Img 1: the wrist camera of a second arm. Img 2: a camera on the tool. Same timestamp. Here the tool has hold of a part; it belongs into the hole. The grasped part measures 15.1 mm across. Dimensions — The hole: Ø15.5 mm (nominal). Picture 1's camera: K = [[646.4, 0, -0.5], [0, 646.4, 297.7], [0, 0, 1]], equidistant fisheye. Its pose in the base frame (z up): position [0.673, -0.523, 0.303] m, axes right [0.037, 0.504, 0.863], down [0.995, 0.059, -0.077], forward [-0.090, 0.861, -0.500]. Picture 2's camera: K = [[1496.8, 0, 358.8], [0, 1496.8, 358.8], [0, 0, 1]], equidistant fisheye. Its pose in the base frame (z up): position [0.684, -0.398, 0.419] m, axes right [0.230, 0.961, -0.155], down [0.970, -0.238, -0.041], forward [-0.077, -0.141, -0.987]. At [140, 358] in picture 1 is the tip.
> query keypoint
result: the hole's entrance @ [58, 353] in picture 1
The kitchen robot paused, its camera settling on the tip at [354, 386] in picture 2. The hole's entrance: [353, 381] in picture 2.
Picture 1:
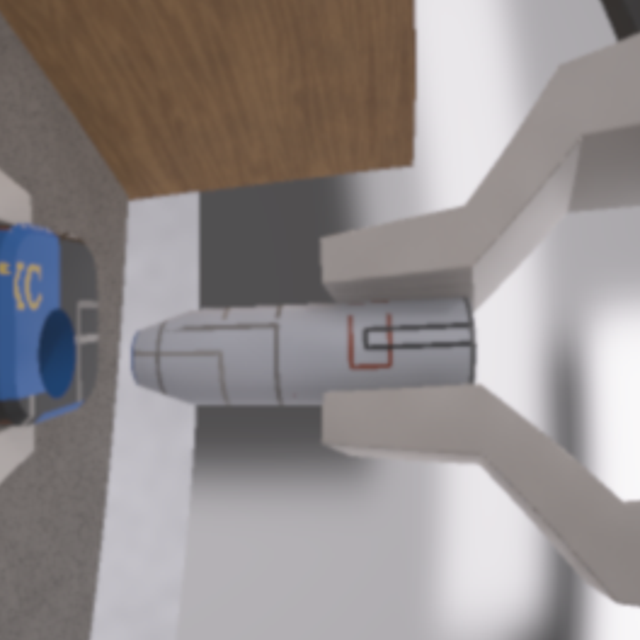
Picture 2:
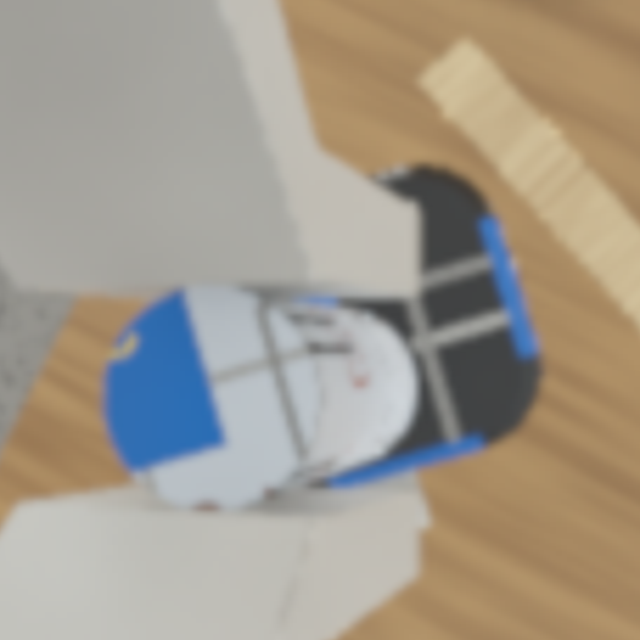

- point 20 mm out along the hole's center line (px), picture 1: [171, 355]
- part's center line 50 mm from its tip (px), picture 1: [450, 349]
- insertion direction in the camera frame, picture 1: [-0.86, 0.02, 0.50]
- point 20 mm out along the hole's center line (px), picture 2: [323, 387]
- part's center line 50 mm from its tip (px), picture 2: [220, 397]
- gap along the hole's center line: 14.1 mm
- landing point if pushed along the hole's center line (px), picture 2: [373, 381]
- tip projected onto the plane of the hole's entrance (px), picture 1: [63, 356]
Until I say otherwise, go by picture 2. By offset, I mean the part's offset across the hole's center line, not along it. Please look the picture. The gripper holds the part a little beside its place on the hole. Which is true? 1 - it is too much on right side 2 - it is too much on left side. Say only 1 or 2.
1
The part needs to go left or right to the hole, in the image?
Left
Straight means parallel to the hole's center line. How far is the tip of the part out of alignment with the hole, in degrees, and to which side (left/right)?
2 degrees, right
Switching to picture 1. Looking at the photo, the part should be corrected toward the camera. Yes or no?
Yes
